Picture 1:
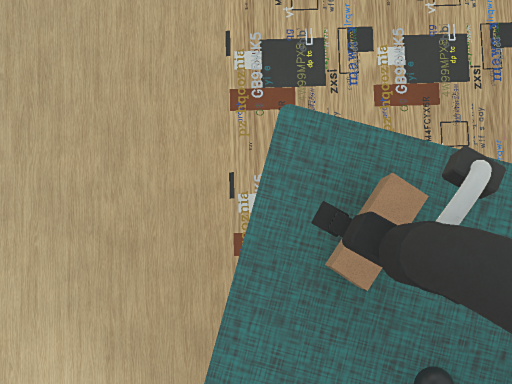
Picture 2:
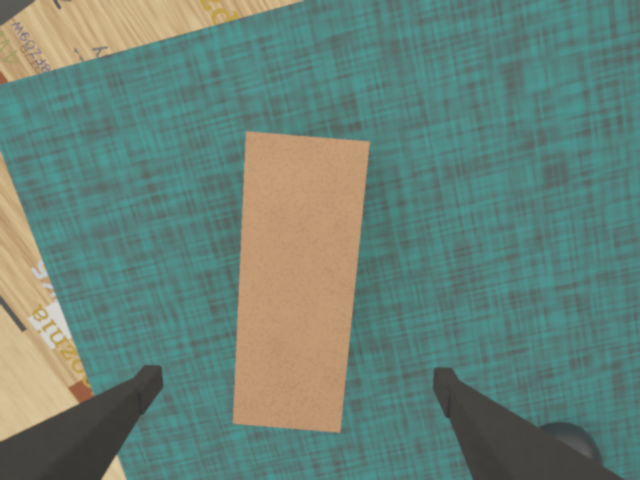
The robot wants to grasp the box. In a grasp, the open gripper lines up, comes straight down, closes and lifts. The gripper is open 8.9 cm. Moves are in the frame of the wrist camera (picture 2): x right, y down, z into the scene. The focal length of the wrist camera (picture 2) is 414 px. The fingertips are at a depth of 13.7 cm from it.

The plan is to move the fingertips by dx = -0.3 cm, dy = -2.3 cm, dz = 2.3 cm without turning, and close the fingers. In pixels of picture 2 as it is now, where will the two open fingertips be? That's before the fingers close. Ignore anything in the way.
[177, 298] and [407, 299]

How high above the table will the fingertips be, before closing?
5.1 cm

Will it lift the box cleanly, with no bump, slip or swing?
Yes.

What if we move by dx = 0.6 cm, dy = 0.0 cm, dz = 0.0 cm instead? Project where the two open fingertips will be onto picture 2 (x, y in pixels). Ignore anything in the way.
[181, 376] and [450, 378]

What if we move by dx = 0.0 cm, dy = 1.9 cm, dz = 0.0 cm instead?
[163, 432] and [432, 435]

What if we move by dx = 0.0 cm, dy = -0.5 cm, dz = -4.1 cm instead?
[95, 411] and [482, 415]
